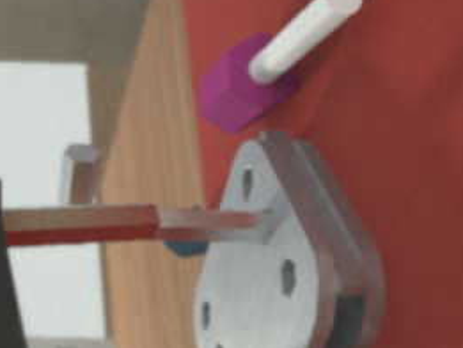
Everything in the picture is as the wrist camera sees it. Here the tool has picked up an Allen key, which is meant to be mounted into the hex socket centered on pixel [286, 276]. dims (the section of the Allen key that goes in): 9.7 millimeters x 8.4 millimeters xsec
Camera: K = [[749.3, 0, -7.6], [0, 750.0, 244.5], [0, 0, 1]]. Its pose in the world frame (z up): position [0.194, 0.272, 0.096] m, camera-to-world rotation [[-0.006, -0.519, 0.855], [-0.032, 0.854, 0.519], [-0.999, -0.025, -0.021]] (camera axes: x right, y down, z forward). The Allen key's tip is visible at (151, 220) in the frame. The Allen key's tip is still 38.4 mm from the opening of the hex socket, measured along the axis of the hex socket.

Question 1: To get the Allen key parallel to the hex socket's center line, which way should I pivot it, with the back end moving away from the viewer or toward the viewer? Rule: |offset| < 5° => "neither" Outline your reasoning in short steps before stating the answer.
If it were straight, the Allen key would be seen about 77° from end-on
It's seen about 59° from end-on
Its back end leans 77 - 59 = 18° toward the viewer, so its tip points away from the viewer
Answer: away

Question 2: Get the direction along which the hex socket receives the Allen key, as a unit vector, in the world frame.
[0.00, 0.00, -1.00]

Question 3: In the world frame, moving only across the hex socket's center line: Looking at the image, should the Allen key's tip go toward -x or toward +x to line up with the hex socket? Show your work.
Move toward the bottom of the picture ≈ 13.1 mm, along [-0.52, 0.86, 0.00]
Move away from the viewer ≈ 13.3 mm, along [0.86, 0.52, 0.00]
x: 13.1 × -0.52 + 13.3 × 0.86 = 4.6 mm
Answer: +x

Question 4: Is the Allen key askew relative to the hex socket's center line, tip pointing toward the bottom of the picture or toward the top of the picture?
up

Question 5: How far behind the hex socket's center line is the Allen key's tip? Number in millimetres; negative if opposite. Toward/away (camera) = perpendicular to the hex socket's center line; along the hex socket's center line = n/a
-13.3

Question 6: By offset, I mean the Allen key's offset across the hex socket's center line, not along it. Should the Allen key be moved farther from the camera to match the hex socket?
Yes

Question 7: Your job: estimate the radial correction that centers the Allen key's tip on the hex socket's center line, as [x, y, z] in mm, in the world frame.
[4.6, 18.1, 0.0]

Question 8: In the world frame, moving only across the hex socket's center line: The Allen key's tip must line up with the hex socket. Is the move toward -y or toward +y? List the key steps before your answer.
Move toward the bottom of the picture ≈ 13.1 mm, along [-0.52, 0.86, 0.00]
Move away from the viewer ≈ 13.3 mm, along [0.86, 0.52, 0.00]
y: 13.1 × 0.86 + 13.3 × 0.52 = 18.2 mm
Answer: +y

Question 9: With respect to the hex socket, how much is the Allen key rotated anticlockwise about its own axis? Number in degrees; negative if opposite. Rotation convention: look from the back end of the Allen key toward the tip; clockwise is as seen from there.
2
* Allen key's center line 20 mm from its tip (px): (75, 224)
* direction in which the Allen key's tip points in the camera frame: [0.94, -0.05, 0.33]
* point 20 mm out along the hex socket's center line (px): (209, 275)
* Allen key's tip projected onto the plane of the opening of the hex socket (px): (311, 224)
